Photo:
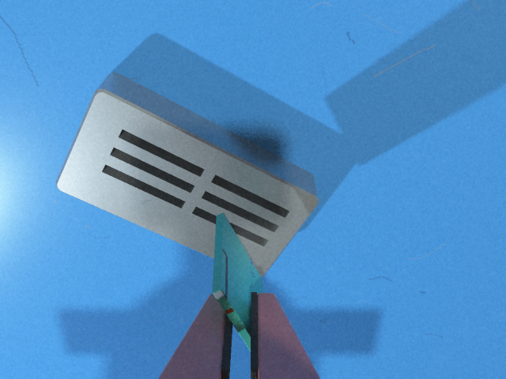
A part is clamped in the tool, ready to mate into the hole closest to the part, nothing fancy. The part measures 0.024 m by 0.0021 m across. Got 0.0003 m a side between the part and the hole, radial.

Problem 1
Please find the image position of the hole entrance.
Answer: (240, 212)
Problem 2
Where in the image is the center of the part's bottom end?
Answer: (240, 248)
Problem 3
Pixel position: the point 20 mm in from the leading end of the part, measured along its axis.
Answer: (241, 295)
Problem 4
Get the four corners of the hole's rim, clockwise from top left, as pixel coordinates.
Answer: (205, 190), (279, 226), (274, 232), (201, 198)
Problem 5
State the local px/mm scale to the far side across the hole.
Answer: 2.8
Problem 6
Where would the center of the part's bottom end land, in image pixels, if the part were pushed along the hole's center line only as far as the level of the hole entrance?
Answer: (241, 217)
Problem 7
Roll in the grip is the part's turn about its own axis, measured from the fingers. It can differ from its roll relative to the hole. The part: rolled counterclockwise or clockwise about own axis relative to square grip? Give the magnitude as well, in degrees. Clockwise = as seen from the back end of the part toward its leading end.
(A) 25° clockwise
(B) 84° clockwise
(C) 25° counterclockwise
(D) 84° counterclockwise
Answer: C
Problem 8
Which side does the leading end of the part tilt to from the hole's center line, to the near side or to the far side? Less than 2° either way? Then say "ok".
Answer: far side
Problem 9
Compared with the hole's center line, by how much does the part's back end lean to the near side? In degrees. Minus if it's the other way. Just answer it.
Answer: +4
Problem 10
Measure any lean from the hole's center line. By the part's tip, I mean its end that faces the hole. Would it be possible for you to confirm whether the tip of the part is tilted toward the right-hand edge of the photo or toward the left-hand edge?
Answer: It is tilted toward the left-hand edge.
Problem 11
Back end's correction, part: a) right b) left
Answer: b
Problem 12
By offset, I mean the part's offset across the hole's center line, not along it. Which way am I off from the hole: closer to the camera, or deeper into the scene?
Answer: Deeper into the scene.
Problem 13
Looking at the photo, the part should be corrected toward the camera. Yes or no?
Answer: Yes
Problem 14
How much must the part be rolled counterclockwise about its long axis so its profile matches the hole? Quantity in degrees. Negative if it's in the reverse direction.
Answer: +35
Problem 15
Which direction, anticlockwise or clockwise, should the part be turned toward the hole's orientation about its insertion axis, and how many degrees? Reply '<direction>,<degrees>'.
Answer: anticlockwise,35
